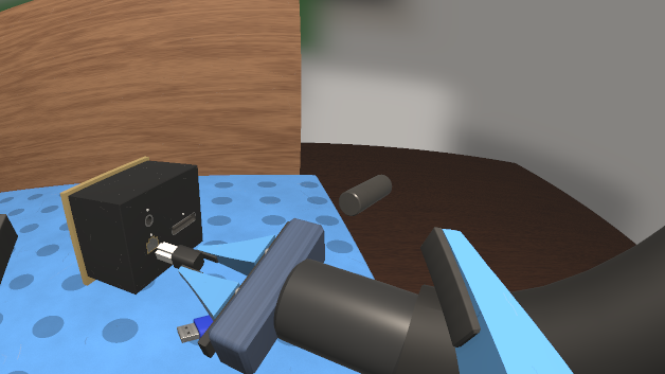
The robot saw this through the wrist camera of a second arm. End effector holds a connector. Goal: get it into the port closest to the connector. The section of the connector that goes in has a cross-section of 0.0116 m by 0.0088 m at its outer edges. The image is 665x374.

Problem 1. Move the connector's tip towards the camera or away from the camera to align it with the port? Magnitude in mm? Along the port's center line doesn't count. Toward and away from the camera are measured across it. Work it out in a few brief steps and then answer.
Tip at (160, 250), port at (152, 245)
Gap along the axis ≈ 10.3 mm
Pushed straight in, it lands at (149, 247)
Its miss has a component of 2.2 px towards the camera
Scale that way ≈ 0.81 px/mm
Offset = 2.2 / 0.81 = 2.7 mm
Answer: 2.7 mm away
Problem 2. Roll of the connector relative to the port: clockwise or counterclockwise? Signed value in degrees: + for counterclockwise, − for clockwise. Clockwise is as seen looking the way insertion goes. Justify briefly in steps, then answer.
Across its tip, its midline runs from (155, 255) to (164, 244)
Matched to the port, that would run from (155, 253) to (164, 246)
So it's rolled about 18° counterclockwise
Answer: 18
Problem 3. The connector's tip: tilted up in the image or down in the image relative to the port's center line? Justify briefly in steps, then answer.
Tip at (160, 250)
30 mm back along its center line: (194, 262)
If it were straight, that would be at (194, 259)
The difference has a component of 2.6 px down in the image
At about 1.44 px/mm, that's 2.6 / 1.44 = 1.8 mm
Its back end leans asin(1.8 / 30) = 3° that way, so its tip points up in the image
Answer: Up
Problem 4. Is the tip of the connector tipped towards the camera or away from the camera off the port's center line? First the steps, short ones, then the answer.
If it were straight, the connector would be seen about 54° from end-on
It's seen about 58° from end-on
Its back end leans 58 - 54 = 4° away from the camera, so its tip points towards the camera
Answer: Towards
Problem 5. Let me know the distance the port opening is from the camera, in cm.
27.4 cm
